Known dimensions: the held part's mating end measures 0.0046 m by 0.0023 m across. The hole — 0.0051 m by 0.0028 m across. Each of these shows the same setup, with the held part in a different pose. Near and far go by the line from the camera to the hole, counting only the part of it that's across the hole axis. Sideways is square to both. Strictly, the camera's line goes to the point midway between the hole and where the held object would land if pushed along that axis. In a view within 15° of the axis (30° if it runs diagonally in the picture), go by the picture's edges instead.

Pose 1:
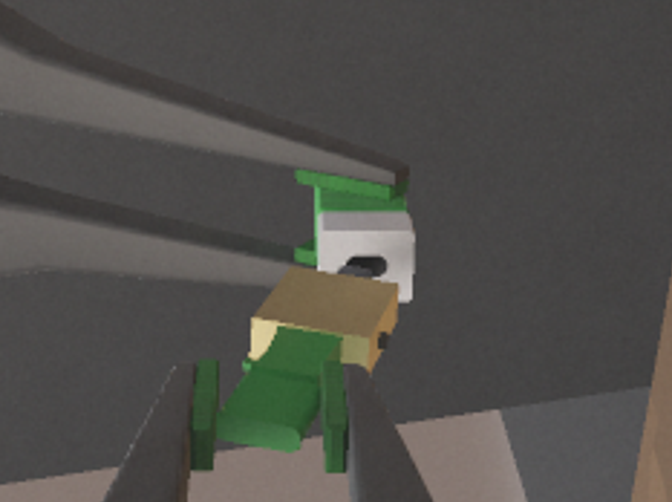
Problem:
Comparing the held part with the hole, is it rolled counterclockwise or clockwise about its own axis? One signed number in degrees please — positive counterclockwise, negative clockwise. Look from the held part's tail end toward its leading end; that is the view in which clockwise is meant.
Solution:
-3.1
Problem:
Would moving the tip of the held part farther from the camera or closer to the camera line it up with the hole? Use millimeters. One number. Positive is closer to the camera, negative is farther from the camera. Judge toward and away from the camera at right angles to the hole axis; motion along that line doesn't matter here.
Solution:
-1.0
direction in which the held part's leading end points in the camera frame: [0.28, -0.34, 0.90]

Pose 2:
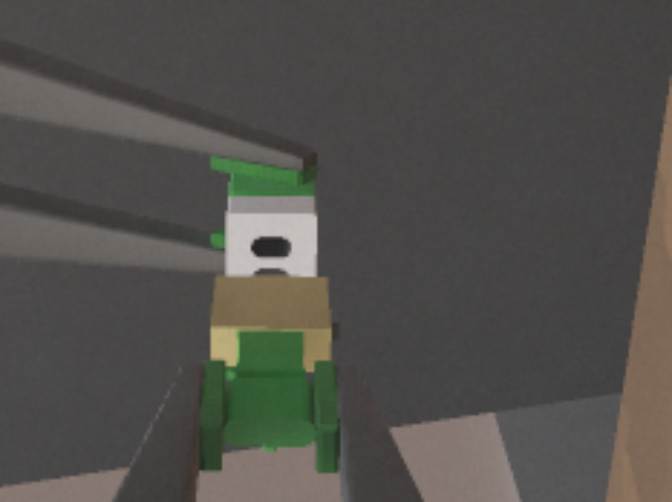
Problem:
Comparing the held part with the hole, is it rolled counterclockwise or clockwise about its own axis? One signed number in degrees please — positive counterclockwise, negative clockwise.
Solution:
0.0
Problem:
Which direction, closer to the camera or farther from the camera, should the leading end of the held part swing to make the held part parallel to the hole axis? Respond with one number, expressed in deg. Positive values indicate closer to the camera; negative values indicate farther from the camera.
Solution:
0.0
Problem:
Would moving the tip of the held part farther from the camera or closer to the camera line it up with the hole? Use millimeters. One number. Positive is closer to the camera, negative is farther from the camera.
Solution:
0.0
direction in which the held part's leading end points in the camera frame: [0.01, -0.33, 0.94]

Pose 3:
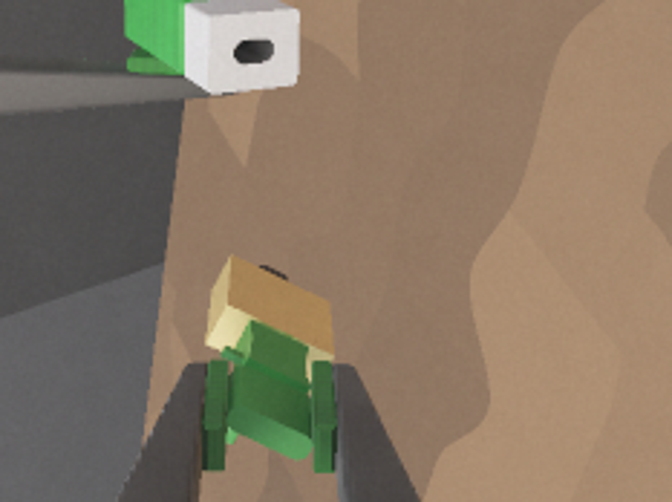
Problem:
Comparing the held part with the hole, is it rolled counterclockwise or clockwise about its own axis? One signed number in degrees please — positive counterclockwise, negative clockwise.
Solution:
-26.9
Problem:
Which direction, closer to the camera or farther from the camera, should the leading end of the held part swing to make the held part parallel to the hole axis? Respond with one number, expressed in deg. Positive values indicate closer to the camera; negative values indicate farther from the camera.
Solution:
21.9
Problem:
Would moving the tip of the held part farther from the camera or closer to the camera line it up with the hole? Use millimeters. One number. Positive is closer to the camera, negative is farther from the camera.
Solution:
17.9
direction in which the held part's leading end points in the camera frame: [0.01, -0.33, 0.94]

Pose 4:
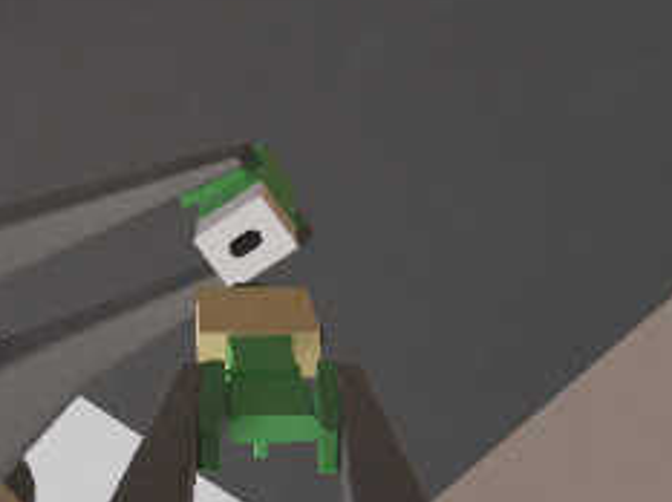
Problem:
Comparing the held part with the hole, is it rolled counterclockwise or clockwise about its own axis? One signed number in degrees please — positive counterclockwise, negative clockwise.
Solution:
-35.8
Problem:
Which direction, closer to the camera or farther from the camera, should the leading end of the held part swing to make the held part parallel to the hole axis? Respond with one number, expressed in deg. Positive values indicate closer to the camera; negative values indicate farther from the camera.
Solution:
3.2
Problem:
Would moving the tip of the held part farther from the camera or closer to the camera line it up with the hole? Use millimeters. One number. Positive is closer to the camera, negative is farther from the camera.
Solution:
-3.9
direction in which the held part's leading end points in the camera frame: [-0.07, -0.28, 0.96]

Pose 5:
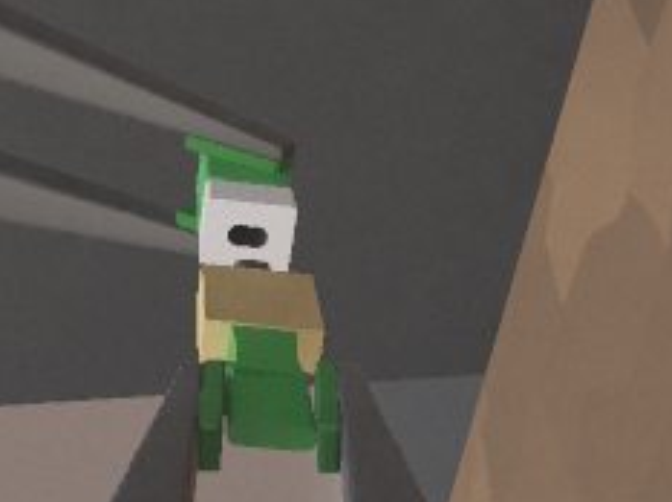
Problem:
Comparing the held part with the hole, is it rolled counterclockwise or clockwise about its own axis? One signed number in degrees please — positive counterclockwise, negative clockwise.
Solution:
0.0
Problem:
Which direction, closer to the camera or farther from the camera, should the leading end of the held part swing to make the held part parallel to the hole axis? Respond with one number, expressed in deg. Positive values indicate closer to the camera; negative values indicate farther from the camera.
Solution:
0.0
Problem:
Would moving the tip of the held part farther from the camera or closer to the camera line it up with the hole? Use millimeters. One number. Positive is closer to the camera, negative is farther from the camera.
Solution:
-0.2
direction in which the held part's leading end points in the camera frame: [-0.06, -0.36, 0.93]

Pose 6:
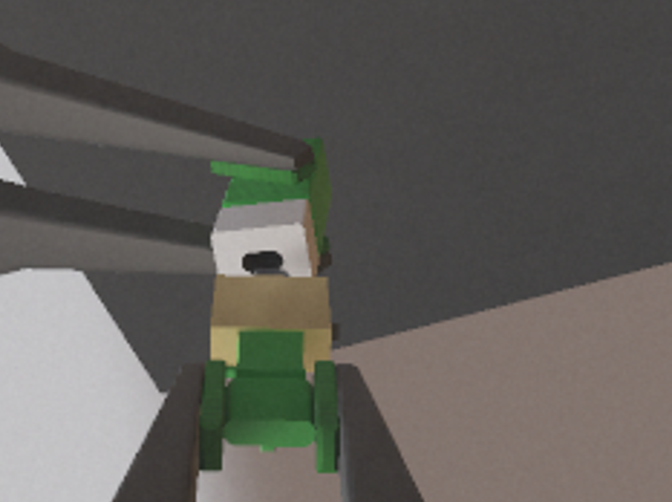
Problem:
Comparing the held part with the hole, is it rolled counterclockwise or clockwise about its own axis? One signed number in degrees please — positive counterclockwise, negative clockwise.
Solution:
-10.8
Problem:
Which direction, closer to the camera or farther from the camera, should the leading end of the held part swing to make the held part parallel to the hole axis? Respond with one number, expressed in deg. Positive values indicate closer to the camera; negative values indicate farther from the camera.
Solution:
8.0
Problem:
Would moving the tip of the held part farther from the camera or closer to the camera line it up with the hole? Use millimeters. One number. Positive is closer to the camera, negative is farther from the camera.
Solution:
0.1
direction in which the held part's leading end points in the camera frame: [0.01, -0.33, 0.94]

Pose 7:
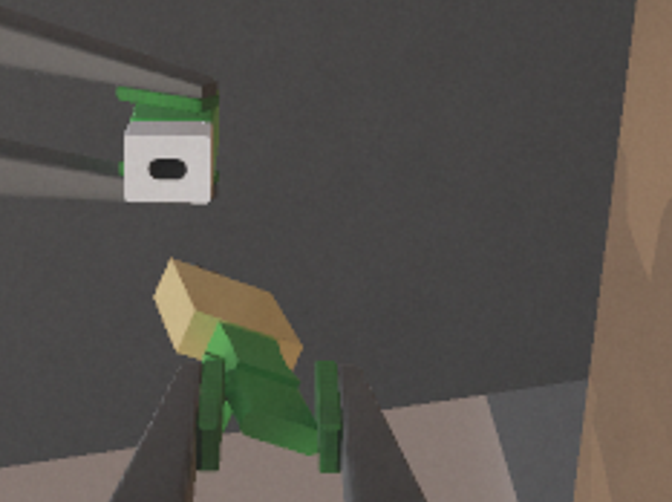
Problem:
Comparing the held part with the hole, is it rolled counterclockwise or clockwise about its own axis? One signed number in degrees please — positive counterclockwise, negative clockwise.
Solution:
-24.0
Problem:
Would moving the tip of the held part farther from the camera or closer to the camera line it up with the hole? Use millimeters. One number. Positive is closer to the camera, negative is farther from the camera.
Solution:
5.7
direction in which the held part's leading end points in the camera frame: [-0.22, -0.34, 0.92]

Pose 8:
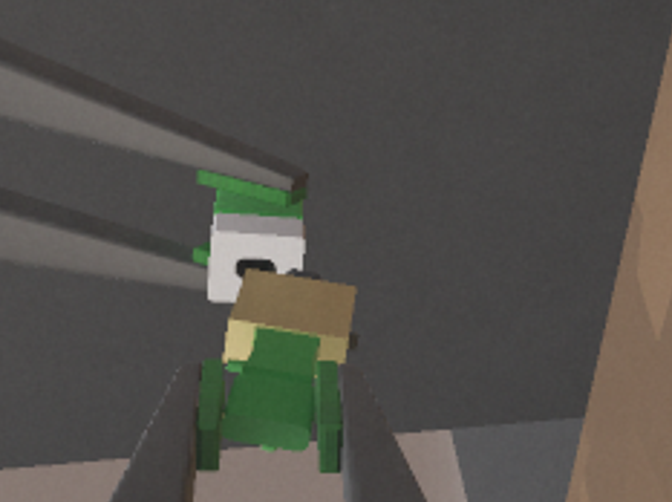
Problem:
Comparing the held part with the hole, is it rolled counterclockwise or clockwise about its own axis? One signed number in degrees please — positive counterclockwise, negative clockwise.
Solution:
-3.3
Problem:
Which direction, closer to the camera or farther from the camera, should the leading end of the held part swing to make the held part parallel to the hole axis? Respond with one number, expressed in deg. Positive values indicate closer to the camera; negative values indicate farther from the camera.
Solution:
0.2
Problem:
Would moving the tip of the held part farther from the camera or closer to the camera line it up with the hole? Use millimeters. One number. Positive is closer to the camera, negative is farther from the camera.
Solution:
-0.7
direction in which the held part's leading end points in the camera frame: [0.11, -0.33, 0.94]
